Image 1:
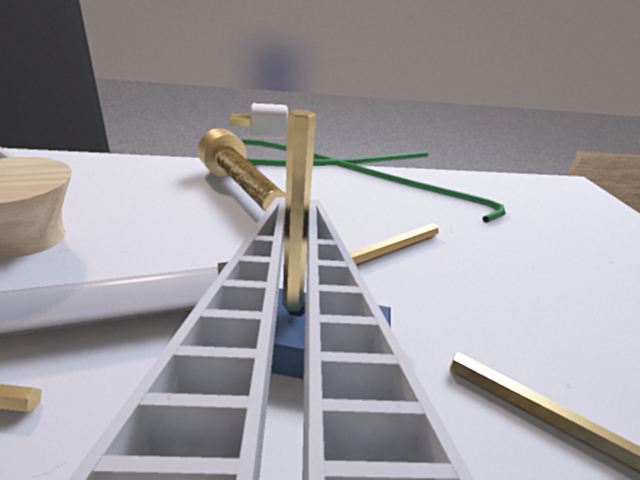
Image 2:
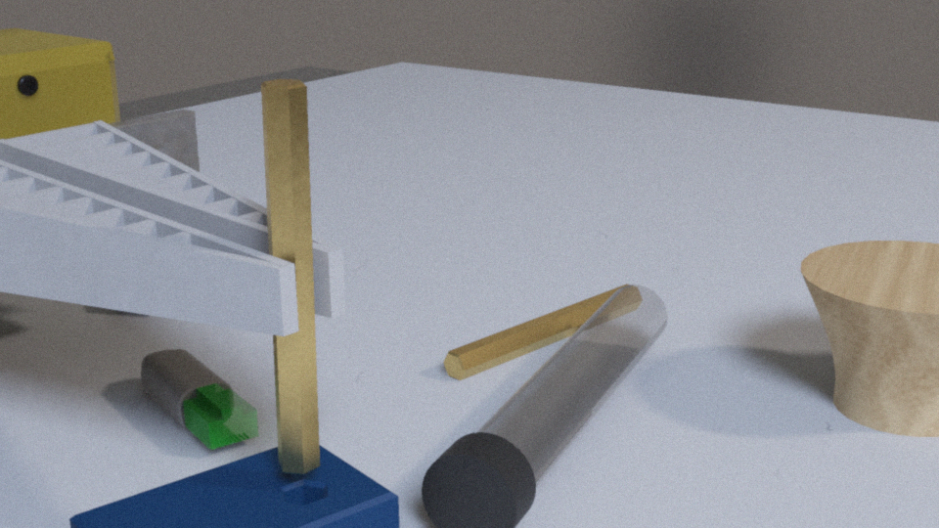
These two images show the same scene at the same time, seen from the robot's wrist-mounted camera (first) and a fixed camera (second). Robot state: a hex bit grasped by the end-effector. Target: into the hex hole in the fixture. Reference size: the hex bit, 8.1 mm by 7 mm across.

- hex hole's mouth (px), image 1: (296, 308)
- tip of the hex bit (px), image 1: (292, 305)
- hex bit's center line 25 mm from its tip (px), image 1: (295, 250)
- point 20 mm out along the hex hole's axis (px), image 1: (299, 267)
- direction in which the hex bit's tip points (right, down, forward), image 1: [-0.08, 0.85, 0.52]
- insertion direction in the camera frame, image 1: [-0.09, 0.84, 0.53]
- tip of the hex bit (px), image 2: (299, 466)
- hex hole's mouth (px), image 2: (303, 492)
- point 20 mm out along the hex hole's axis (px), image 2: (297, 393)
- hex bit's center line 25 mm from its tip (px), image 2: (294, 342)
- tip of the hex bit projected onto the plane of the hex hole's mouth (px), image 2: (300, 484)
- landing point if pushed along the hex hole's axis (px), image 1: (292, 313)
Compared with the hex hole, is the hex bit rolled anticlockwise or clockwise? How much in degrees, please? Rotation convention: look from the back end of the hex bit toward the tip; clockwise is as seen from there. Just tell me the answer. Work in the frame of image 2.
10 degrees anticlockwise
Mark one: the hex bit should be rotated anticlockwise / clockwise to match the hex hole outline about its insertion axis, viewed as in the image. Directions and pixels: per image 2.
clockwise
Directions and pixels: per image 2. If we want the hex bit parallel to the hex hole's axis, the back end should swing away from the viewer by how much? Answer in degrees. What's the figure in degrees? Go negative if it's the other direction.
0
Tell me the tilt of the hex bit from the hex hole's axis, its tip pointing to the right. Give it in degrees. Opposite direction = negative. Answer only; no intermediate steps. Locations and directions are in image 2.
-1
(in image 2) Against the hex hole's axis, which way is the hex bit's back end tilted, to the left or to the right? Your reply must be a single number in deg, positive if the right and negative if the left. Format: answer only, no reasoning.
1
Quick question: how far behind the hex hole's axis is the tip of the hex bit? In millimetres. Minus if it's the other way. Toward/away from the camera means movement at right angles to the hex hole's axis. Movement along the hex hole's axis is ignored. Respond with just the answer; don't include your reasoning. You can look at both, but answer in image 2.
3
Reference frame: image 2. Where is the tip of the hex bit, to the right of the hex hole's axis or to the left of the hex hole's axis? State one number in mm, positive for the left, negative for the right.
1
